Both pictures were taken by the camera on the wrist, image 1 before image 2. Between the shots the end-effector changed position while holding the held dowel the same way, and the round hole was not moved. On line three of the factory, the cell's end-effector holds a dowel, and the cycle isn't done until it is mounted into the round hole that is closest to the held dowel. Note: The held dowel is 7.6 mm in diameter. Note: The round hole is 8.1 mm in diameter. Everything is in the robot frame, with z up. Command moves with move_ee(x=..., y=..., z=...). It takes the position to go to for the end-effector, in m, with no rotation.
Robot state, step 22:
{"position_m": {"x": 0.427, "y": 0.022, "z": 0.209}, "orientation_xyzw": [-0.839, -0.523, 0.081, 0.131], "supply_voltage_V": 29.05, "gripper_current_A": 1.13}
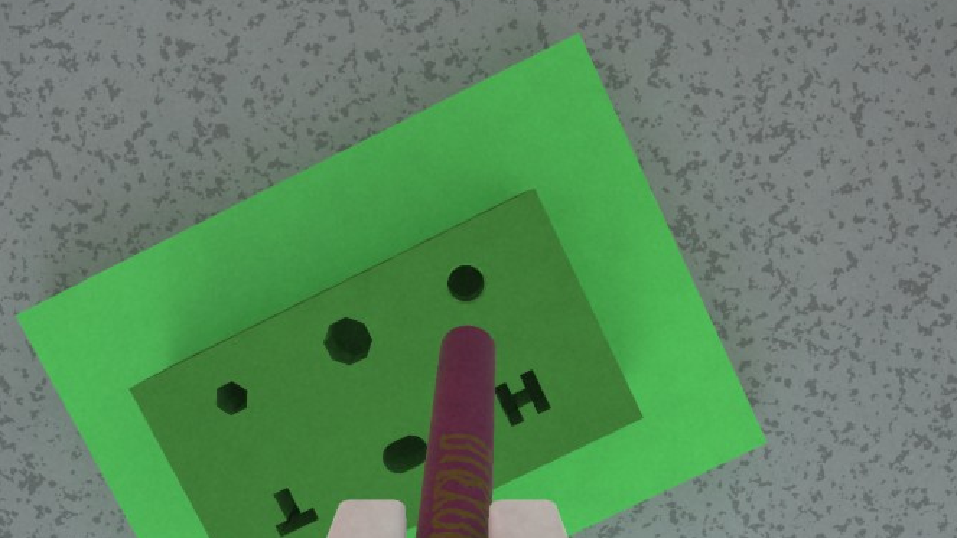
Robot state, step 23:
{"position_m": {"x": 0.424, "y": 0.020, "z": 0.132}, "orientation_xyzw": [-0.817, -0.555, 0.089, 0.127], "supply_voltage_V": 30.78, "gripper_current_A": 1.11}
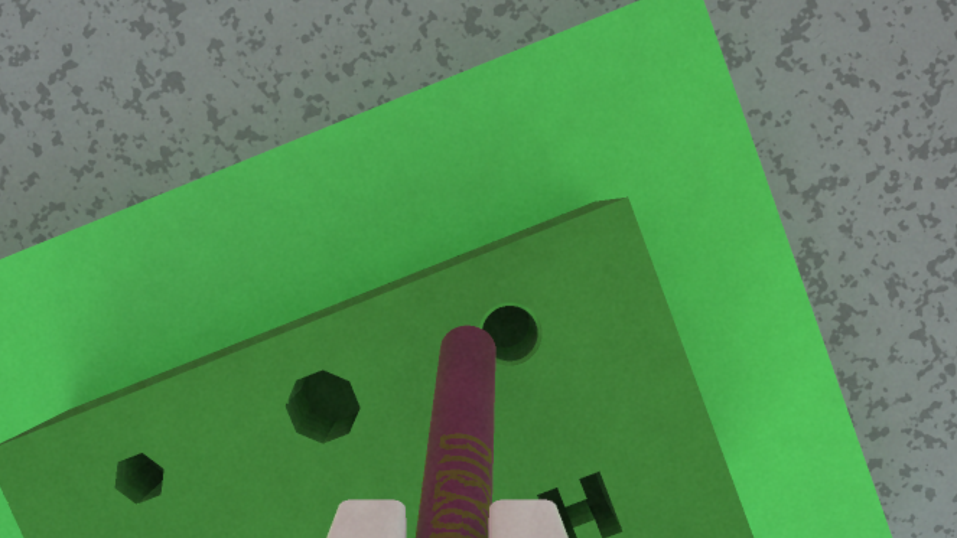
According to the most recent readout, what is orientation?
[-0.817, -0.555, 0.089, 0.127]
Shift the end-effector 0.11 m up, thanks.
move_ee(x=0.424, y=0.020, z=0.242)
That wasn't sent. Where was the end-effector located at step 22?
{"x": 0.427, "y": 0.022, "z": 0.209}
